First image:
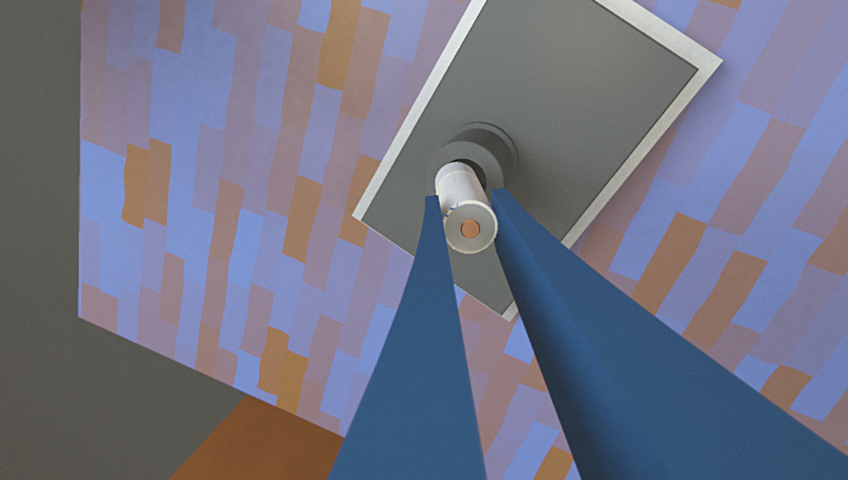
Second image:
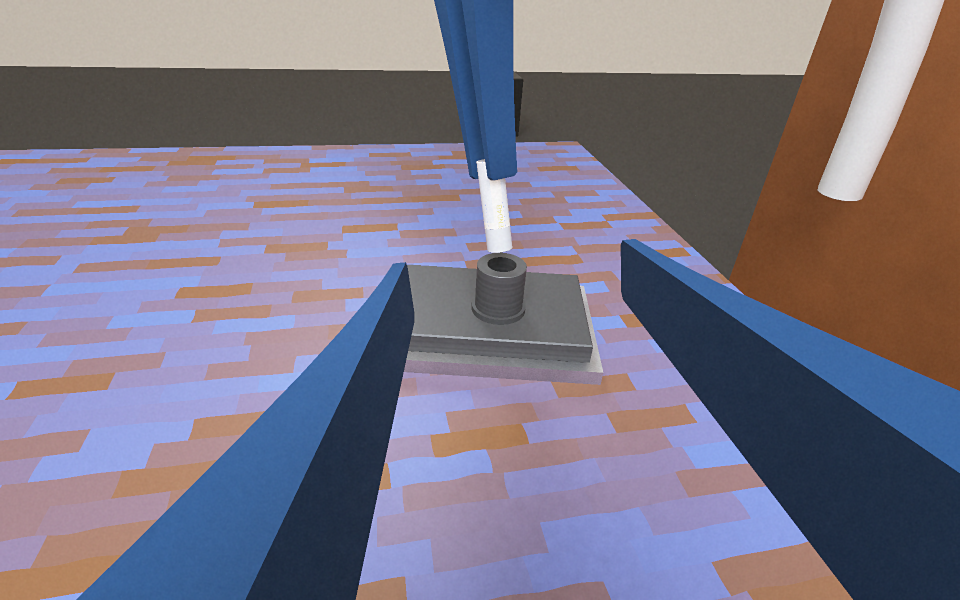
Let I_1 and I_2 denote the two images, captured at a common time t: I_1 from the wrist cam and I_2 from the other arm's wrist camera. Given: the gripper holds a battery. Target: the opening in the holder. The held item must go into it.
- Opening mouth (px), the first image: [463, 181]
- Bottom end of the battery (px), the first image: [456, 182]
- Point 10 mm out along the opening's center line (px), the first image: [457, 189]
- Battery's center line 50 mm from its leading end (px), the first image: [470, 227]
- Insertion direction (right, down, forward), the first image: [0.26, -0.36, 0.90]
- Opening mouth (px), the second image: [502, 264]
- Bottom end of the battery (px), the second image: [499, 249]
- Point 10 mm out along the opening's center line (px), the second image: [503, 249]
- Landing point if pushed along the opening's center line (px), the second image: [498, 265]
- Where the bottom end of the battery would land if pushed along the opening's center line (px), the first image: [462, 175]

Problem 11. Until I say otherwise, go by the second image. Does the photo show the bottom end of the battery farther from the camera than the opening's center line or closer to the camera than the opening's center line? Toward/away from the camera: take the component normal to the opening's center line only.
Closer

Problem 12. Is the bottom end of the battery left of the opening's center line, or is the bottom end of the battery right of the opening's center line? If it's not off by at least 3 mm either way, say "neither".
neither

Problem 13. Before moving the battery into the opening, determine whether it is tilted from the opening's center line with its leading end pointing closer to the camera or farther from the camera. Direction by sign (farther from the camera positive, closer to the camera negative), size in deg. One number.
-13.0

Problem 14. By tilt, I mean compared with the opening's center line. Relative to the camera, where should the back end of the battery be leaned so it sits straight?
Toward the camera

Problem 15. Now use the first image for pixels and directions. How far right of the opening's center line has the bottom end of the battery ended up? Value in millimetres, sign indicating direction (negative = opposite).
0
